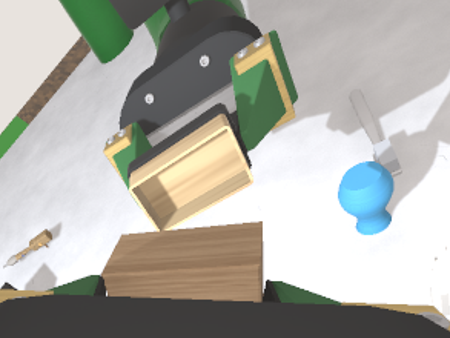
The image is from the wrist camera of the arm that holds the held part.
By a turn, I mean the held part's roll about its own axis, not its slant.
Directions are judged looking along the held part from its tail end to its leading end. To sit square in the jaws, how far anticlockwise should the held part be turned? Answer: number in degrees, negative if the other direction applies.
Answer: -12
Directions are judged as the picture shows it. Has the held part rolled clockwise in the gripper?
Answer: no
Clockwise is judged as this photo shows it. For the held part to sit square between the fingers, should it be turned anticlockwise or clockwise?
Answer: clockwise
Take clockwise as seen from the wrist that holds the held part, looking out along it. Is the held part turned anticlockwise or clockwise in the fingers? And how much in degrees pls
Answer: anticlockwise, 12 degrees
